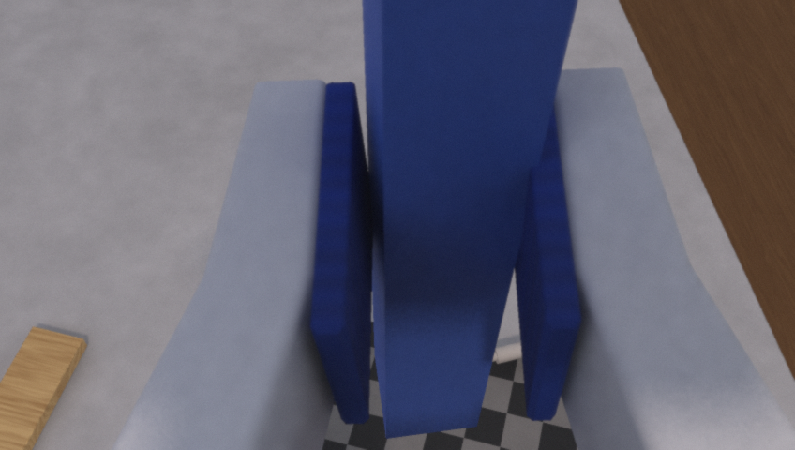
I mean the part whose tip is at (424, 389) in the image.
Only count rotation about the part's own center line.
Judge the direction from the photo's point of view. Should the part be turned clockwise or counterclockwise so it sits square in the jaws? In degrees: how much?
8° clockwise
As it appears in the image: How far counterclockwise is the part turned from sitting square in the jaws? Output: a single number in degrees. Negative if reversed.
8
